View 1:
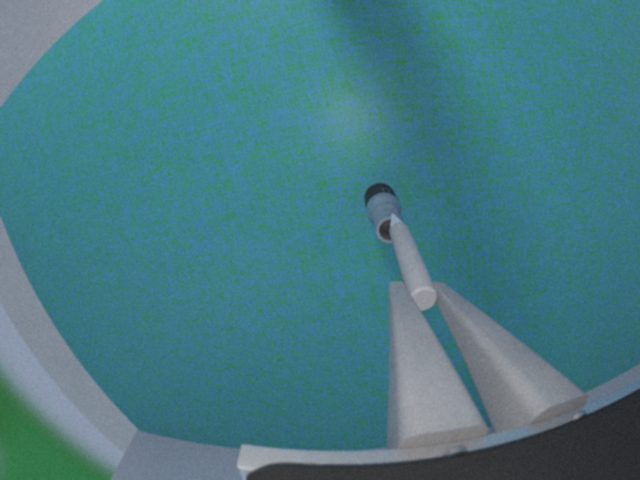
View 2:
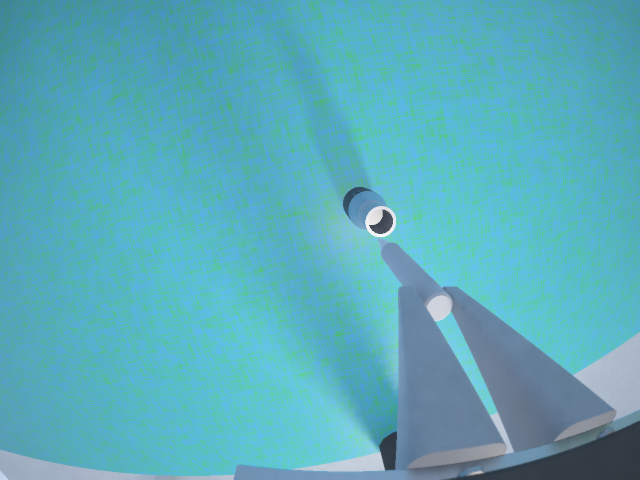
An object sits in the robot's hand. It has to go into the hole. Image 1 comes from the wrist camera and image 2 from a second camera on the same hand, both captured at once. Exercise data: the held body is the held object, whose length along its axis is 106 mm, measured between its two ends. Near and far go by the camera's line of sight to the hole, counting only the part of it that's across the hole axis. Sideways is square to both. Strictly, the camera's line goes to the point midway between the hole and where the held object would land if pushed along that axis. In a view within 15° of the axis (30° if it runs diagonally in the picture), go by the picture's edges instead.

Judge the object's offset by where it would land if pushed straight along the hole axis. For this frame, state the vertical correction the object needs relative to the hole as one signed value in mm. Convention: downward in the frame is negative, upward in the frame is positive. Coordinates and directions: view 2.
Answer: +12.3 mm
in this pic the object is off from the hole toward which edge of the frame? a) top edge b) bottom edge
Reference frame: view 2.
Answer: b
